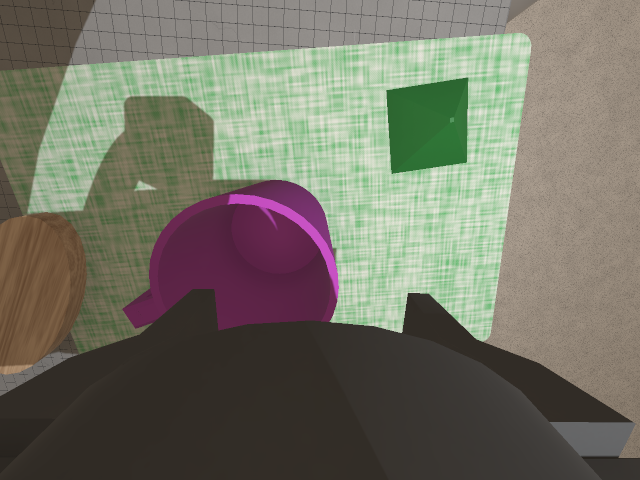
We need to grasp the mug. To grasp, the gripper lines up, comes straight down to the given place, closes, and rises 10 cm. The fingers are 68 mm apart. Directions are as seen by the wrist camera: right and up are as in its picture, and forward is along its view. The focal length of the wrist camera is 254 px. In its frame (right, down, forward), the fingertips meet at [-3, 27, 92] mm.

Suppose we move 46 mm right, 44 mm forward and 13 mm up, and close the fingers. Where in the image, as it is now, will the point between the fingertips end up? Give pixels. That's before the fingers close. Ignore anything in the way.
[400, 267]

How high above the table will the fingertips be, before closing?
70 mm

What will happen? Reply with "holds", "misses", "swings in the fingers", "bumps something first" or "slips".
bumps something first

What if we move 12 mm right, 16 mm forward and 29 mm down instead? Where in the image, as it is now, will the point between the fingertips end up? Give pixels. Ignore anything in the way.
[341, 371]

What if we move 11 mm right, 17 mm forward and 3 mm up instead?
[338, 295]
